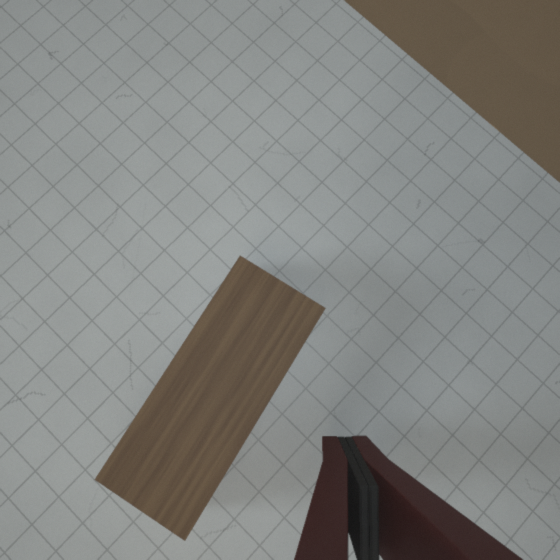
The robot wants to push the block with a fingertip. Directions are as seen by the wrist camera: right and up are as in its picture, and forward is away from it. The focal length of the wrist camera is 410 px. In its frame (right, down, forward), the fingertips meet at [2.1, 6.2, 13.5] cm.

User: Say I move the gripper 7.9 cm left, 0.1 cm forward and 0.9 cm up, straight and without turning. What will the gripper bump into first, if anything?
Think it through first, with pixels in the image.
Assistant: Path of the gripper's tip: [344, 467] to [107, 439]
Height above the table: 1.2 cm to 1.2 cm
After 2.4 cm, a finger hits the block at [243, 440].
Answer: The block

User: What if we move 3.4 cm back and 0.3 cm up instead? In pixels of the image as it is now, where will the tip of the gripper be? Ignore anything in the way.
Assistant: [366, 519]

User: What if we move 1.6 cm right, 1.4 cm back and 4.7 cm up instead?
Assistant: [405, 332]
